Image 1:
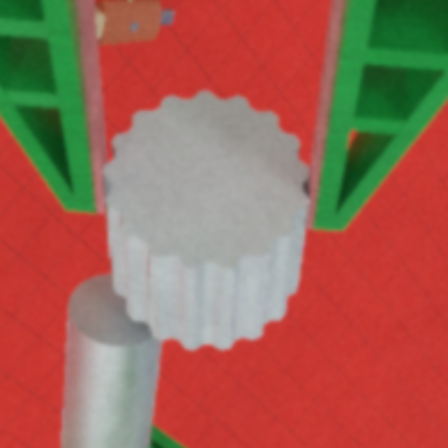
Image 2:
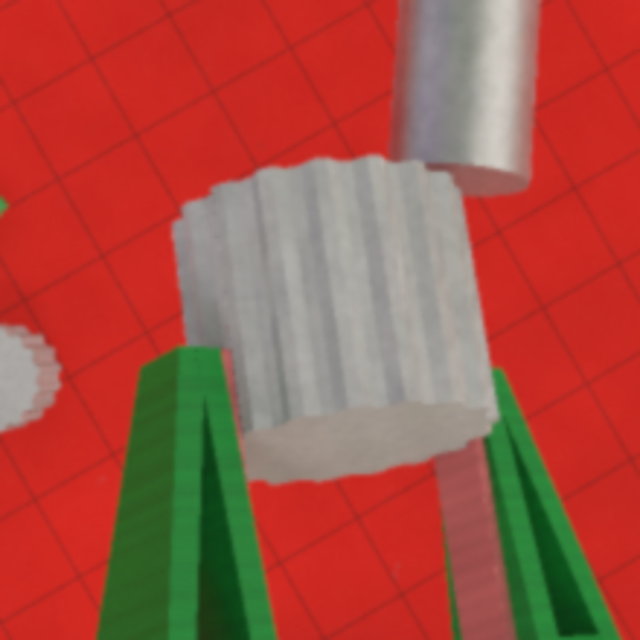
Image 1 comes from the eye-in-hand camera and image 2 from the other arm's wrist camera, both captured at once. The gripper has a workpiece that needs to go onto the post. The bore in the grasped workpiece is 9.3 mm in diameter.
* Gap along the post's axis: 3.0 mm
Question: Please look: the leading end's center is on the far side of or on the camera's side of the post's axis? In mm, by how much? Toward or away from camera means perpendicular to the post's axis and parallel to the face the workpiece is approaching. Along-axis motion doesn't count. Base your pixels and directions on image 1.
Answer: Far side, 4.1 mm
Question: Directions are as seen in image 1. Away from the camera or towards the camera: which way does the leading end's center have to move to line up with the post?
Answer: Towards
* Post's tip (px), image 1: (117, 309)
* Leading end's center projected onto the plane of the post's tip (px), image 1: (202, 288)
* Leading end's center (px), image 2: (318, 211)
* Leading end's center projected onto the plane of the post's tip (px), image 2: (322, 163)
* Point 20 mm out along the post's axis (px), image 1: (132, 146)
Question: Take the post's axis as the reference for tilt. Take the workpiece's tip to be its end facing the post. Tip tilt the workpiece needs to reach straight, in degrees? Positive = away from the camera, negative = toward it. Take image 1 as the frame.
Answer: -14.1°
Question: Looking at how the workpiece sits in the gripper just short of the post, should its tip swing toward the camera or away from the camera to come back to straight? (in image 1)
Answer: Its tip should swing 14.1° toward the camera.
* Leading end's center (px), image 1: (205, 266)
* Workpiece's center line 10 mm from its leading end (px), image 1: (206, 208)
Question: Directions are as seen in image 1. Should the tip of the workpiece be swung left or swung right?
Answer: It should be swung left.
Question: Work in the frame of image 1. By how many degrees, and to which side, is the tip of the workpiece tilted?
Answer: 4.2° to the right
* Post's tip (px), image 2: (458, 180)
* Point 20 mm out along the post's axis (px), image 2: (437, 501)
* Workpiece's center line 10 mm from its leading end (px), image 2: (341, 368)
